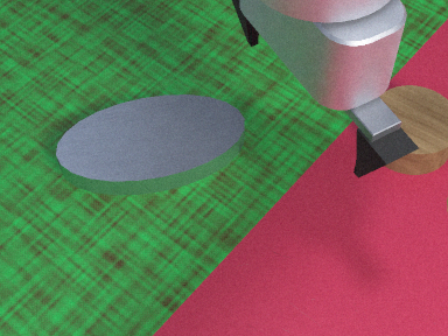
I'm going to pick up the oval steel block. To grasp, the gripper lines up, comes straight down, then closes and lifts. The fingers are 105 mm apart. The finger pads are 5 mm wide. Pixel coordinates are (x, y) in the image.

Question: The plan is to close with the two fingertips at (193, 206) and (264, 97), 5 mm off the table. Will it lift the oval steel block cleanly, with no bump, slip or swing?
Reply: No.
